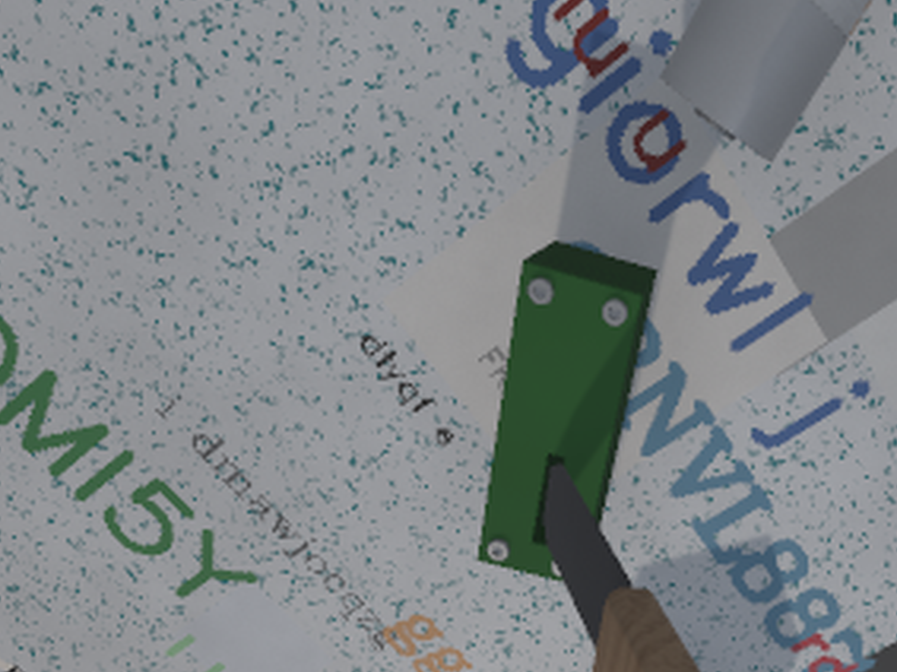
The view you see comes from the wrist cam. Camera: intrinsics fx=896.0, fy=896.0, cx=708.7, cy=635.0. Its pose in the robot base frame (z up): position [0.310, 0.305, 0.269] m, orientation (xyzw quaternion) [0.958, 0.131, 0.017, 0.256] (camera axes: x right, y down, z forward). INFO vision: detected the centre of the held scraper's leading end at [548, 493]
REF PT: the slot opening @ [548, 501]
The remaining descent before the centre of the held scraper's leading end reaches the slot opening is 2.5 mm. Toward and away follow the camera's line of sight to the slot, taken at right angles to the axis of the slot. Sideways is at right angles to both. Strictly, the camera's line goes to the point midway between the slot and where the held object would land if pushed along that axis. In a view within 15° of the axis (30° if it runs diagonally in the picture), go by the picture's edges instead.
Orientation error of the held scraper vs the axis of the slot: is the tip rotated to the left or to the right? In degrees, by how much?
left, 22.0°

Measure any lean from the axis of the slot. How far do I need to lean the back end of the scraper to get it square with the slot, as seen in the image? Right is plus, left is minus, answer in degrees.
-22.0°

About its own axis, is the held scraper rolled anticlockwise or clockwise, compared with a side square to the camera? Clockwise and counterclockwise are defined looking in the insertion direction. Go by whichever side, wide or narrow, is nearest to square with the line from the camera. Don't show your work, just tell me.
clockwise

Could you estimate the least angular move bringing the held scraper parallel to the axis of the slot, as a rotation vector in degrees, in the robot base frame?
[1, -23, 0]

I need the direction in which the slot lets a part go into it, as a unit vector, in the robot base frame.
[0.00, 0.00, -1.00]

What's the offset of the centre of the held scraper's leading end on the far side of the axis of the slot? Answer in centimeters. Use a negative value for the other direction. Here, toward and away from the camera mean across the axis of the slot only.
-0.32

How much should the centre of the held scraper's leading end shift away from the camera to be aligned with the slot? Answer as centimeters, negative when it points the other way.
0.32
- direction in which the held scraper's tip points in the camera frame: [-0.35, -0.54, 0.77]
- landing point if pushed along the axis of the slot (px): [549, 489]
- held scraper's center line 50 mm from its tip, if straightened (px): [504, 575]
